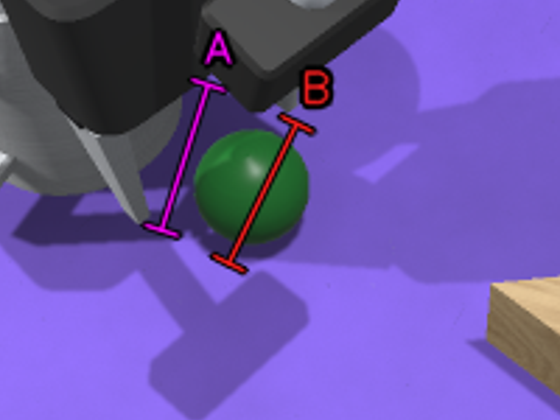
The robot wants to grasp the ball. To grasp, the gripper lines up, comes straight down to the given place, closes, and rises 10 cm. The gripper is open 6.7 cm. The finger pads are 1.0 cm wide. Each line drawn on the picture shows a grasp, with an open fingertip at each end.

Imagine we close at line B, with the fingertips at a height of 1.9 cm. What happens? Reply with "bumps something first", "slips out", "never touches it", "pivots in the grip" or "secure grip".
secure grip
